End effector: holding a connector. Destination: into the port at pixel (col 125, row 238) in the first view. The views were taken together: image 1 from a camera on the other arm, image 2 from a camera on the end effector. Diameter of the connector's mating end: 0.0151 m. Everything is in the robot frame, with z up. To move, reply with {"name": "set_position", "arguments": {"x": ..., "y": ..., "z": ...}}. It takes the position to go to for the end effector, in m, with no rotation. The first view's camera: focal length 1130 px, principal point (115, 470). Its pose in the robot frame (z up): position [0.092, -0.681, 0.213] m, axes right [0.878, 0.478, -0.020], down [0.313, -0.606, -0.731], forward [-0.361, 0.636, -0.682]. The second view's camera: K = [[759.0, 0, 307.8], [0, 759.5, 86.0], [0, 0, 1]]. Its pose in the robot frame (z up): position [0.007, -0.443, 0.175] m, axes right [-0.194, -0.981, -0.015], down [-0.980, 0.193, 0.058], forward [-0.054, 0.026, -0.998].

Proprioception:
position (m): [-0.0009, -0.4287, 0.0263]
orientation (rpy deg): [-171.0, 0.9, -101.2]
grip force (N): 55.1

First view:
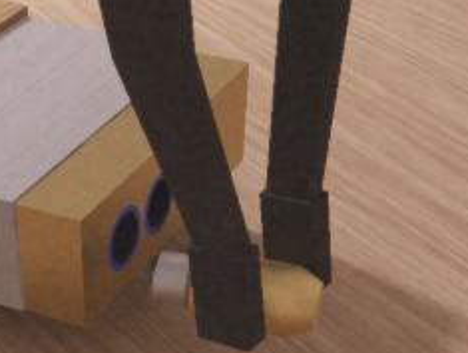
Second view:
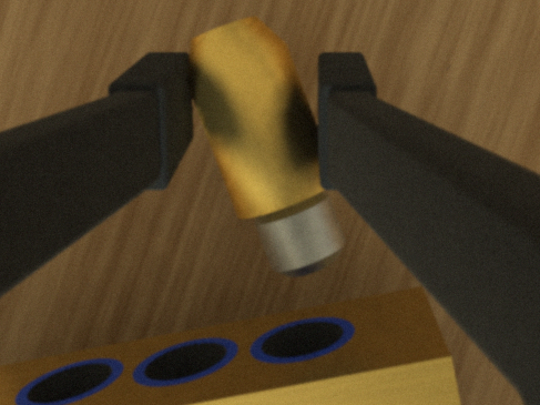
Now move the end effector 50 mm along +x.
{"name": "set_position", "arguments": {"x": 0.0491, "y": -0.4287, "z": 0.0263}}
